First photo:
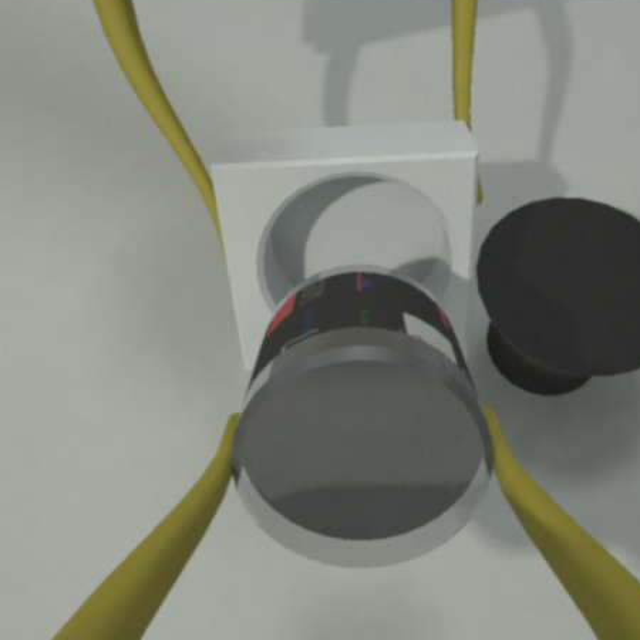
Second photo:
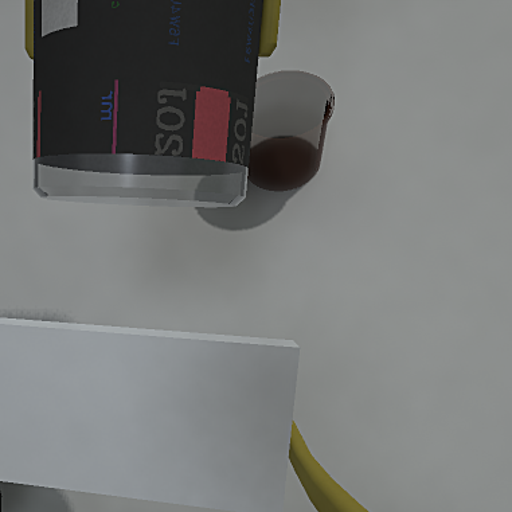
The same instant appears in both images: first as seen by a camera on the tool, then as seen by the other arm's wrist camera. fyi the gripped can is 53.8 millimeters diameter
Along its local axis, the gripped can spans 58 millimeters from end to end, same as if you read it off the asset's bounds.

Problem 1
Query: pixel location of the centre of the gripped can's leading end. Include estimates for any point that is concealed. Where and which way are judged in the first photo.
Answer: (359, 355)

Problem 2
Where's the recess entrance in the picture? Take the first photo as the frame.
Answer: (357, 271)

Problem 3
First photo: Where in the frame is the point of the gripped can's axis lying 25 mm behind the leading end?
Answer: (360, 396)

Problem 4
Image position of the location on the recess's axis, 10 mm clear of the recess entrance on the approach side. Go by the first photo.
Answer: (358, 286)

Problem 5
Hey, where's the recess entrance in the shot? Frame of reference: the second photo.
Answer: (119, 329)

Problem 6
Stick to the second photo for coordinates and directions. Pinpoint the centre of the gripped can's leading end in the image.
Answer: (138, 202)

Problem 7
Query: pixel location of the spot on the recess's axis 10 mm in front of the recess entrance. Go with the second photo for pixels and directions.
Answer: (122, 288)

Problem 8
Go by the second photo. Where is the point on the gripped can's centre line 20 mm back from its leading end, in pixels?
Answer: (142, 118)

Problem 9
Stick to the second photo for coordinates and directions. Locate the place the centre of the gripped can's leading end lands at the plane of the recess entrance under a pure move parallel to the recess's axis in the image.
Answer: (127, 330)

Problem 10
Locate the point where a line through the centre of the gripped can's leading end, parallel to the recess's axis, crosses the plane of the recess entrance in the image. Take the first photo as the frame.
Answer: (358, 298)

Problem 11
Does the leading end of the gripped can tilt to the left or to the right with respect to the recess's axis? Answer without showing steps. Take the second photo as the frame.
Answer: right

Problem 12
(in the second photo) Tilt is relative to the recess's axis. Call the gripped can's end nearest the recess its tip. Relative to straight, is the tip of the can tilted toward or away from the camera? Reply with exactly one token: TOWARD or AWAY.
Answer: AWAY

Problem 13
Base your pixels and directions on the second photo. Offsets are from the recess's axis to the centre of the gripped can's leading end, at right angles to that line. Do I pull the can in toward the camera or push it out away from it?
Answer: Pull it in toward the camera, 9 mm.

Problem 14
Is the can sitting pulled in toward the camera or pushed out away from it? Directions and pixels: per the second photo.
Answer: Pushed out away from the camera, 9 mm.

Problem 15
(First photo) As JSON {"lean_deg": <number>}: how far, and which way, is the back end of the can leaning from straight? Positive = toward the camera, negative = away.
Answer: {"lean_deg": 10}

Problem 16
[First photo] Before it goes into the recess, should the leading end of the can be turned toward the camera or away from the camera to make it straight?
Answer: toward
